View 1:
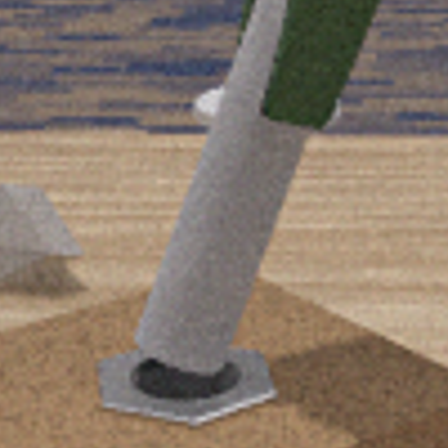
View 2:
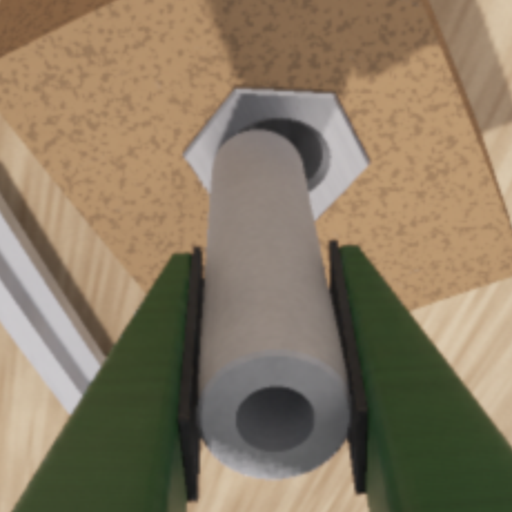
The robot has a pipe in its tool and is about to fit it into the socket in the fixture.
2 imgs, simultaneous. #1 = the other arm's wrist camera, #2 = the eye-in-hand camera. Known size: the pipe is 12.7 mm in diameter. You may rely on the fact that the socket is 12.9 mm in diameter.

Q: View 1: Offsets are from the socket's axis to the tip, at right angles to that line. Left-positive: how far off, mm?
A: 1 mm

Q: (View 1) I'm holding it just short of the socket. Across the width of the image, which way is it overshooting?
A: To the left.

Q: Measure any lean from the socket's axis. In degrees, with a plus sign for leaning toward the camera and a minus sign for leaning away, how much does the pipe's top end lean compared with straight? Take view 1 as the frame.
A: -4°

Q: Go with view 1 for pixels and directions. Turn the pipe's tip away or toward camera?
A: away

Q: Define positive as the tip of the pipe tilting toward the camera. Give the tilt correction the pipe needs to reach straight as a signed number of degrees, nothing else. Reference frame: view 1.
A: -4

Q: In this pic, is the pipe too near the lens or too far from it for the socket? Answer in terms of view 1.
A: Too far

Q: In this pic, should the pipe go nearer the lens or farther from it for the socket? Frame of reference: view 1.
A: Nearer

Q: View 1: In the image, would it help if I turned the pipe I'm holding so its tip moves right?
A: Yes

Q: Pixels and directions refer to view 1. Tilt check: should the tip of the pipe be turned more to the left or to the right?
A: right

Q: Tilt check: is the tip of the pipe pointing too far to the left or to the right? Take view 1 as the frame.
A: left
